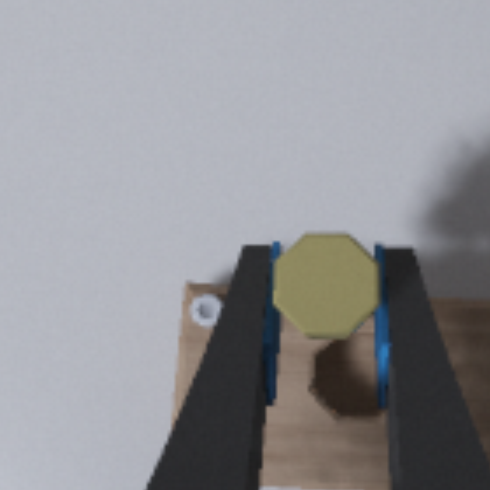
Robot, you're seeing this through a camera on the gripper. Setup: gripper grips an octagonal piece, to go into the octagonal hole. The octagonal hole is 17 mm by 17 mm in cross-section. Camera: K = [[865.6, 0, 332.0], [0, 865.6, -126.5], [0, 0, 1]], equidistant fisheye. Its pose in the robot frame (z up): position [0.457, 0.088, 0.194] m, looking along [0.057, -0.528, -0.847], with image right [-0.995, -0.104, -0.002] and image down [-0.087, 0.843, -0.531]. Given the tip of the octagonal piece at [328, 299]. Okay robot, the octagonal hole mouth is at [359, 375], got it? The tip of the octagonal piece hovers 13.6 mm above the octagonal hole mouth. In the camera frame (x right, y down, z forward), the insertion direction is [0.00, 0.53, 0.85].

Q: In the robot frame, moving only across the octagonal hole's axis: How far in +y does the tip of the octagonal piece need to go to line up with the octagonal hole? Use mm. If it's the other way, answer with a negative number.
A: +13.5
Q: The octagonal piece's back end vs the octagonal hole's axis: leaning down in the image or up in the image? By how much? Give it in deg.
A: 0.0 degrees
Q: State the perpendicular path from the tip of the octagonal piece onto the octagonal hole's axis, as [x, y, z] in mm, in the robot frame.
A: [-7.2, 13.5, 0.0]
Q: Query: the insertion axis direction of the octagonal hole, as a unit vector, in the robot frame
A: [0.00, 0.00, -1.00]
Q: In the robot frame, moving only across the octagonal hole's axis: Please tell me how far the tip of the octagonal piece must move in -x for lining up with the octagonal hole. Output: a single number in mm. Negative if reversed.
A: +7.2
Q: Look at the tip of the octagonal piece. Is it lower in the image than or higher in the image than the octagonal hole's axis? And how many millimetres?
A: Higher, 14.2 mm
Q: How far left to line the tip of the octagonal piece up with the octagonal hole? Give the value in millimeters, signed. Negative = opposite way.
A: -5.8
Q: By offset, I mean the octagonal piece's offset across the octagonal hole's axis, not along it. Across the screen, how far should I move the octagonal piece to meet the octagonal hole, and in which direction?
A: 5.8 mm to the right
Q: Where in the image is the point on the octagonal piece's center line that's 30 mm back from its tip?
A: [327, 285]
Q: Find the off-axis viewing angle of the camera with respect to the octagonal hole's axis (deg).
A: 1.9 degrees
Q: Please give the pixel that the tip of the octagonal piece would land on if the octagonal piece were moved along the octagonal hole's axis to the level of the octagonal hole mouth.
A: [328, 304]
